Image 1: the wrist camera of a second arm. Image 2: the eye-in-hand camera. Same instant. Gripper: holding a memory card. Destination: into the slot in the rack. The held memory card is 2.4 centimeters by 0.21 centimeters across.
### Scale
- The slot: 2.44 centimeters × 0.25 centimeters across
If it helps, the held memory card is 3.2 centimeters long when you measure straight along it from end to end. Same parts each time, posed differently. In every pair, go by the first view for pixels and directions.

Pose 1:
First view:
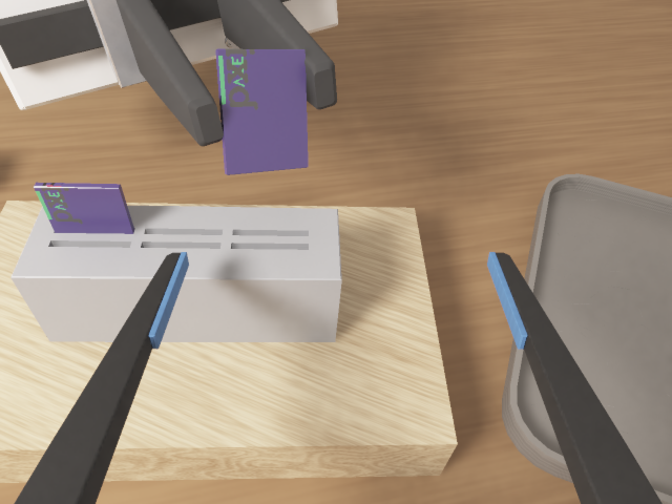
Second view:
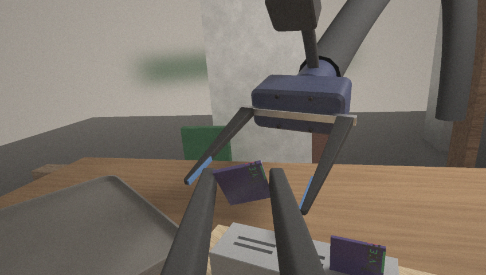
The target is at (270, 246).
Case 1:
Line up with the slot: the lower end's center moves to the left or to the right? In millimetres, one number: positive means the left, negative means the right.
0

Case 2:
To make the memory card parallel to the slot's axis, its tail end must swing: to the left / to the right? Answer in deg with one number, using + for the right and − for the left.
0

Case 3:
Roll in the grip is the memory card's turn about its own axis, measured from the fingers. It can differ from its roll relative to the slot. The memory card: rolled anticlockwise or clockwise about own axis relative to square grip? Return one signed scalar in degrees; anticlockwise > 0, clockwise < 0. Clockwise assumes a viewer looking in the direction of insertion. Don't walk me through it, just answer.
5

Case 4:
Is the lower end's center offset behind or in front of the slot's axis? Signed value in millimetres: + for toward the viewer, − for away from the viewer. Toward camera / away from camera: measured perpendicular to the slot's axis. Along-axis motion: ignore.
-2

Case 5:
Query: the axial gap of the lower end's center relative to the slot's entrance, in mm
29

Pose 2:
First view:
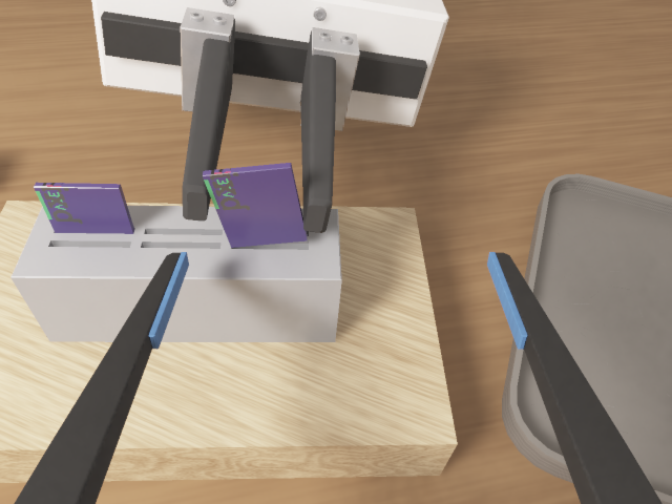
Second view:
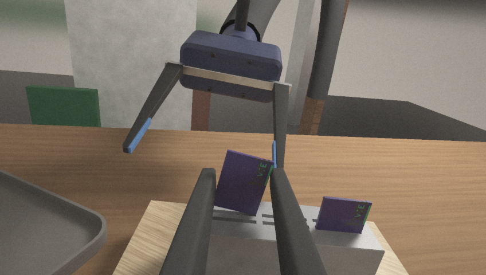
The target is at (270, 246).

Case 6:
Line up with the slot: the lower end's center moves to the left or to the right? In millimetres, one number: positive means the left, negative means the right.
0

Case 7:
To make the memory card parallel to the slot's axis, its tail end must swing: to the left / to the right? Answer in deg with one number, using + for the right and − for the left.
9

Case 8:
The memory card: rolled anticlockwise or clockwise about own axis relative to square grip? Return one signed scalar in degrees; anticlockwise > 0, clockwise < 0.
1

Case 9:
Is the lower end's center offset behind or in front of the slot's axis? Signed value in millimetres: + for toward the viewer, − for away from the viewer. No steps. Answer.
0

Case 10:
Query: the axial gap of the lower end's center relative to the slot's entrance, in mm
2

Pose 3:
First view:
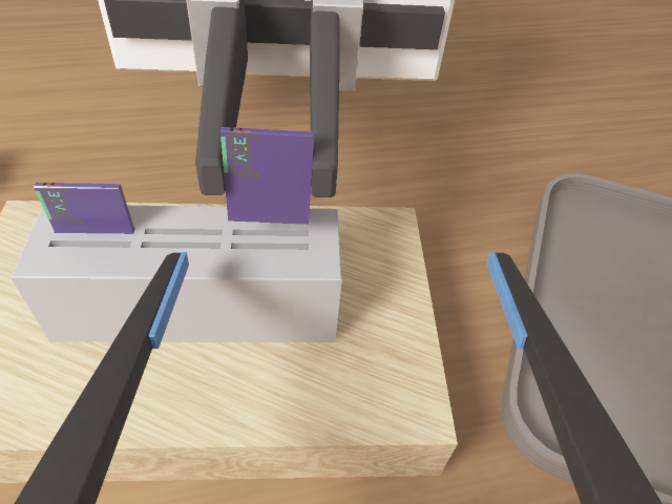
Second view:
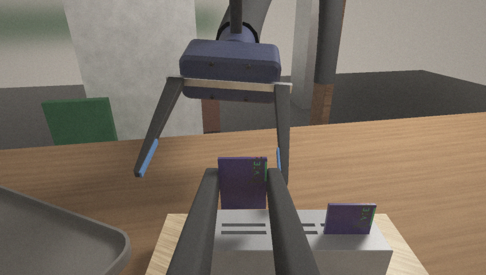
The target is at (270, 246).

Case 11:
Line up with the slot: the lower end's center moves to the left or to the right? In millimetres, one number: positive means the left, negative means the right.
0

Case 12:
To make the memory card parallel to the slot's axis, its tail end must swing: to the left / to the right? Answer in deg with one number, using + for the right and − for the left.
-1

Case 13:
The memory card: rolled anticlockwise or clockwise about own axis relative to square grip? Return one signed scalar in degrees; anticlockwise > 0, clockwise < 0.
-1

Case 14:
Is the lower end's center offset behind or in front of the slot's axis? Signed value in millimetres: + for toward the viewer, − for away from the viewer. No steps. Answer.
0

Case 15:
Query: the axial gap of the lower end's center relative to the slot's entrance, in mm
12
